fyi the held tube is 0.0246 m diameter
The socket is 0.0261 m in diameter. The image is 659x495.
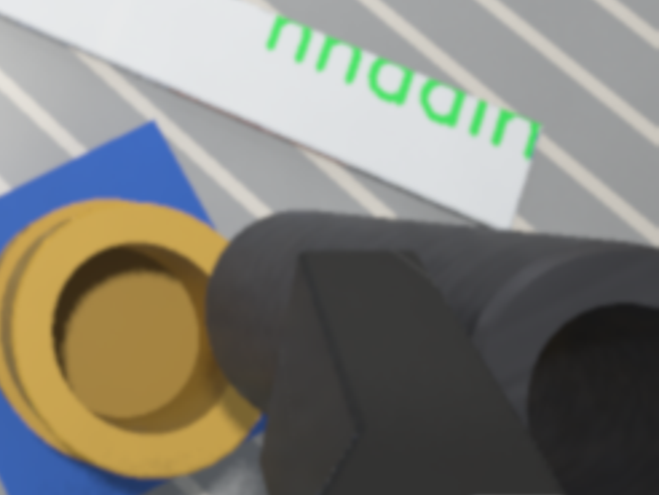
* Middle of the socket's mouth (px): [143, 336]
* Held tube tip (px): [309, 317]
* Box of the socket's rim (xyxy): [51, 242, 235, 435]
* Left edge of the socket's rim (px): [51, 336]
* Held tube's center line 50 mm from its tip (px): [540, 389]
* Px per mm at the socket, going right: 7.1

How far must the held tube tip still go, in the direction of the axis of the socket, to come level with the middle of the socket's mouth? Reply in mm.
Unclear from nearly end-on: probably 31 to 53 mm. A look from the side would settle it.
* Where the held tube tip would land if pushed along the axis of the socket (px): [236, 310]
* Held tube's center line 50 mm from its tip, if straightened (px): [485, 333]

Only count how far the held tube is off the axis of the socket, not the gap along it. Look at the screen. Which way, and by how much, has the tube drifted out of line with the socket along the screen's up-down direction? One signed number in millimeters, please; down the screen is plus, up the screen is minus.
-4 mm

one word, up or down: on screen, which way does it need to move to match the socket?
down

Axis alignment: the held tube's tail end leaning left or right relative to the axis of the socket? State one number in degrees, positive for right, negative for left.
4

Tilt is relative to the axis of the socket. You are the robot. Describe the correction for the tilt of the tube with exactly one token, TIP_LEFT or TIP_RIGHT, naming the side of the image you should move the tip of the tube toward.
TIP_RIGHT

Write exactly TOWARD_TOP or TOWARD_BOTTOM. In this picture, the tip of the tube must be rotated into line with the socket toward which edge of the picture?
TOWARD_BOTTOM

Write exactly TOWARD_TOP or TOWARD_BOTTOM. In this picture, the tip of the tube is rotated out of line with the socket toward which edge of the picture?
TOWARD_TOP
